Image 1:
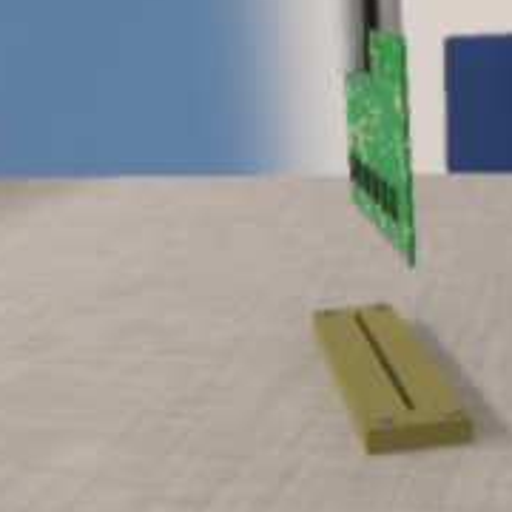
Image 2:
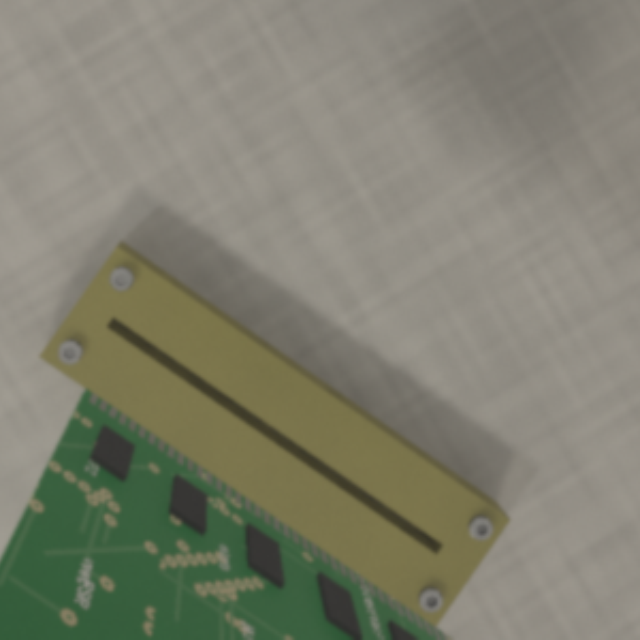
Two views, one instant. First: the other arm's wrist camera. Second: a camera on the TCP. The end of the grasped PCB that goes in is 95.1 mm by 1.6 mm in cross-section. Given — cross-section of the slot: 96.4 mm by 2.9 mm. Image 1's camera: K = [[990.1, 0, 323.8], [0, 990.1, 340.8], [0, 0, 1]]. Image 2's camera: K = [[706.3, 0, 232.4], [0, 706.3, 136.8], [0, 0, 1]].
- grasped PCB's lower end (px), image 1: (379, 230)
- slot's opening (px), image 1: (380, 355)
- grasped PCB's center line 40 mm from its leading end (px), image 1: (372, 107)
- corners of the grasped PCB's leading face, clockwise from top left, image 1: (353, 203), (357, 203), (414, 265), (408, 265)
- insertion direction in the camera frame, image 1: [0.06, 0.94, 0.34]
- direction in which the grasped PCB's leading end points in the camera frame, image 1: [0.08, 0.94, 0.34]
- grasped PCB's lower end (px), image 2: (308, 544)
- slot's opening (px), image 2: (276, 436)
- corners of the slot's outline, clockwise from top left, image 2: (117, 319), (439, 542), (432, 552), (110, 329)
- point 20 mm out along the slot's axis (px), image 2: (285, 478)
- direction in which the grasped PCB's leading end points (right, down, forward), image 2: [-0.02, -0.02, 1.00]
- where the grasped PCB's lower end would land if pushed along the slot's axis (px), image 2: (282, 434)
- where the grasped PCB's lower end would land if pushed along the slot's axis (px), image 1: (385, 356)

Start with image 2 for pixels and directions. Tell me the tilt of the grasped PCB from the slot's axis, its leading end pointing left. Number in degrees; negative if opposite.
-1

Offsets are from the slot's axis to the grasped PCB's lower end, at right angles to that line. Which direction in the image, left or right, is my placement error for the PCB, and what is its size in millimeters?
Right, 1.6 mm

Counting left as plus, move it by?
1.6 mm

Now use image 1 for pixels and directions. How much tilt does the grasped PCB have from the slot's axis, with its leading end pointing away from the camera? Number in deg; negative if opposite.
0

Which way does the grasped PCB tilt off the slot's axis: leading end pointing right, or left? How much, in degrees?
right, 1°

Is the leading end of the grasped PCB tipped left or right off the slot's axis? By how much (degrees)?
right, 1°
